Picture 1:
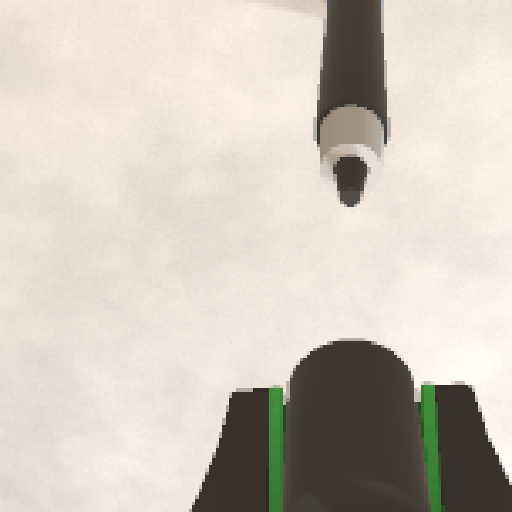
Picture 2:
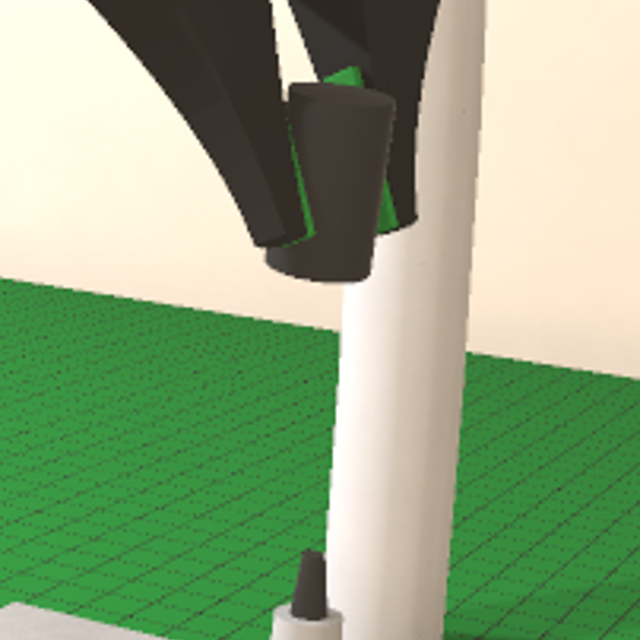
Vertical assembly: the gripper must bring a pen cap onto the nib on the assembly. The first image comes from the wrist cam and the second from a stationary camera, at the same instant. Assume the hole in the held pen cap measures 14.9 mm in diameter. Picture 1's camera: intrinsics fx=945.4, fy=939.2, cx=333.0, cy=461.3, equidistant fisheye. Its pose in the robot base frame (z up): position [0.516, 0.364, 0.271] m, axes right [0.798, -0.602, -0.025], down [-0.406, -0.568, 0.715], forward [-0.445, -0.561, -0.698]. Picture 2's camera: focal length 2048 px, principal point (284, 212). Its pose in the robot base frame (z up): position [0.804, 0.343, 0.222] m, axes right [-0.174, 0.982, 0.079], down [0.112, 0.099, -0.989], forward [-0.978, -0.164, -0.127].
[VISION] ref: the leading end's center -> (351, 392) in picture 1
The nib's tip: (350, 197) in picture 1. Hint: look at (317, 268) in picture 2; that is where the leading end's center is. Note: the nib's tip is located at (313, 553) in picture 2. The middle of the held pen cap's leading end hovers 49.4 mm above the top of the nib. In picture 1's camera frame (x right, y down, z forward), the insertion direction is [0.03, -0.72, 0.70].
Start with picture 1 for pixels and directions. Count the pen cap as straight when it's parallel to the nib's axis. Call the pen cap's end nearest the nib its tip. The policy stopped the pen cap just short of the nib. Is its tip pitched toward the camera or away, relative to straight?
Its tip is pitched away from the camera.
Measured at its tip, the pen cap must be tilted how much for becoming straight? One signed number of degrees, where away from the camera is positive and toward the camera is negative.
-7°
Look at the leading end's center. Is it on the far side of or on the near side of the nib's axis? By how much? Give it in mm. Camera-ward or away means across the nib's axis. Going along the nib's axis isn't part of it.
Far side, 4 mm
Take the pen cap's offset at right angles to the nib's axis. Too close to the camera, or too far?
Too far.
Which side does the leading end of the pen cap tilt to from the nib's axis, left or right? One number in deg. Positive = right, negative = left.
-2
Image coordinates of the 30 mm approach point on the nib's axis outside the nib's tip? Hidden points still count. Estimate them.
(348, 291)
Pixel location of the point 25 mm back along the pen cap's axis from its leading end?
(355, 506)
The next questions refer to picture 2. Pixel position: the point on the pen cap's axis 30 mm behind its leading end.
(341, 97)
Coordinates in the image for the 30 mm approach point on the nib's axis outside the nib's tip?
(328, 384)
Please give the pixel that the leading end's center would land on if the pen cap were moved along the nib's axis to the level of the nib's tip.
(294, 547)
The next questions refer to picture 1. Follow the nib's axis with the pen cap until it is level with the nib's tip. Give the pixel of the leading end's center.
(354, 217)
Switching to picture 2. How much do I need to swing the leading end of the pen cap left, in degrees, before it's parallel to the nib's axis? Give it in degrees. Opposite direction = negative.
-3
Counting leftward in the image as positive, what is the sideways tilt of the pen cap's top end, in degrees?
-3°
